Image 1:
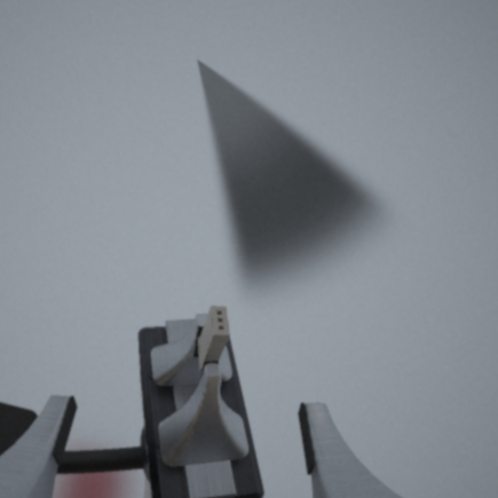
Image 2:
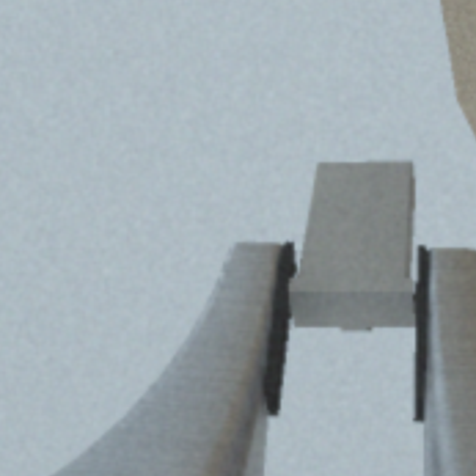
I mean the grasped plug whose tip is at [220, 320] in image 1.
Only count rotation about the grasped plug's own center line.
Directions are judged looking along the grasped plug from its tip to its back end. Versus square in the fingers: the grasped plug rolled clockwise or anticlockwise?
clockwise

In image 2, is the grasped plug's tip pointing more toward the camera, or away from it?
away

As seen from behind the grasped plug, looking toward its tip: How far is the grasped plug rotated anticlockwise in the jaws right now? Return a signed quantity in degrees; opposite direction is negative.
4.6
